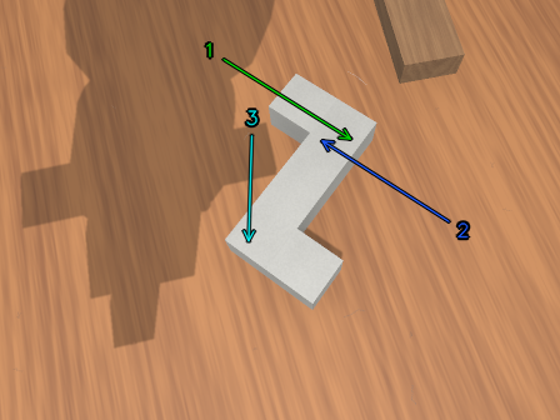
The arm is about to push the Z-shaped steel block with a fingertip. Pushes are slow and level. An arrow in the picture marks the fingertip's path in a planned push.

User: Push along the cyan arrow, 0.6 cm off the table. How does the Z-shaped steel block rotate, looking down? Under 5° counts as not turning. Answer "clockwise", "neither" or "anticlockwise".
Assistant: anticlockwise

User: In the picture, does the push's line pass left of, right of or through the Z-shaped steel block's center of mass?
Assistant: Left of it

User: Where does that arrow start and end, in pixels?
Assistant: From (251, 135) to (248, 240)
